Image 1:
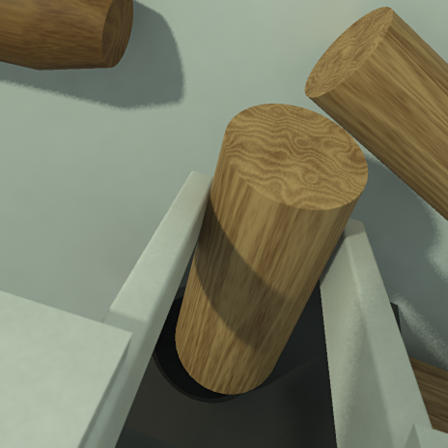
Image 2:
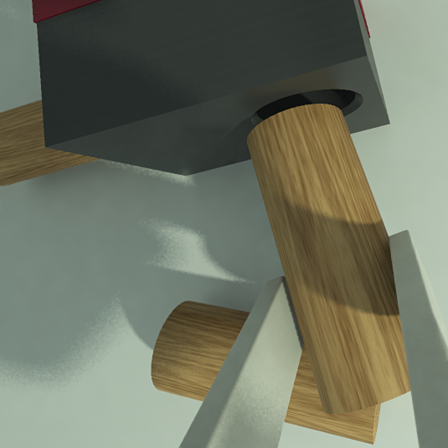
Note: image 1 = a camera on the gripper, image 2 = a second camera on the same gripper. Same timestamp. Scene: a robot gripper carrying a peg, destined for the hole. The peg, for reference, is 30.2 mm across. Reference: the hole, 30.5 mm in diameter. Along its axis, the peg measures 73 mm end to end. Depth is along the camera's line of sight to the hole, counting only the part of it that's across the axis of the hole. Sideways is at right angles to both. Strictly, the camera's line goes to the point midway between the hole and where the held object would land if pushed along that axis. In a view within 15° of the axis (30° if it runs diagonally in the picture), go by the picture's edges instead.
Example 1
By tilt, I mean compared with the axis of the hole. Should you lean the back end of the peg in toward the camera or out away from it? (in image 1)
away
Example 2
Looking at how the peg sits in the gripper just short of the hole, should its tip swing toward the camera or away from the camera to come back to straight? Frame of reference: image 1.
Its tip should swing 7.7° toward the camera.
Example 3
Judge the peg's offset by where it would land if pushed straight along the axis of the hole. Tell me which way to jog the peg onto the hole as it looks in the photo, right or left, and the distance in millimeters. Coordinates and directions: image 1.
Left, 4.7 millimeters
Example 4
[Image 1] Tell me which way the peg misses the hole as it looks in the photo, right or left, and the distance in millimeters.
Right, 4.7 millimeters
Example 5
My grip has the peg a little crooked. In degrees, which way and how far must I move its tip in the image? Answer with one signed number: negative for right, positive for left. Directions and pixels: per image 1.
6.3°
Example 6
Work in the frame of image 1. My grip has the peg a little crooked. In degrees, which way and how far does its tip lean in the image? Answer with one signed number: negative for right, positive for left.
-6.3°
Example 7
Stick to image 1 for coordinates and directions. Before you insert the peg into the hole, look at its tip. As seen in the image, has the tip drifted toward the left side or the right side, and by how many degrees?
The right side, 6.3 degrees
